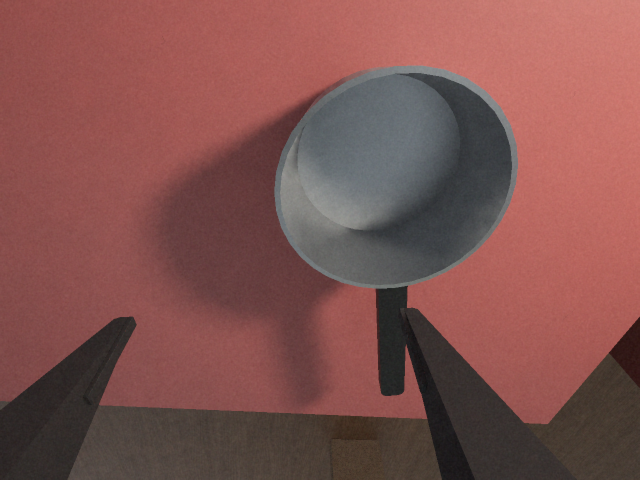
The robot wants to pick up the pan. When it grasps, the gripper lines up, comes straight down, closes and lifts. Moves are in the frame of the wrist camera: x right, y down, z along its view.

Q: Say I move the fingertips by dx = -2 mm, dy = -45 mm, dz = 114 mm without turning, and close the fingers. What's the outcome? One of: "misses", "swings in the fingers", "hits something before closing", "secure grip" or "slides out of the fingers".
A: swings in the fingers

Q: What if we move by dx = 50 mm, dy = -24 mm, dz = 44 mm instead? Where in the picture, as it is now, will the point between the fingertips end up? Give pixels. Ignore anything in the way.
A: (376, 251)
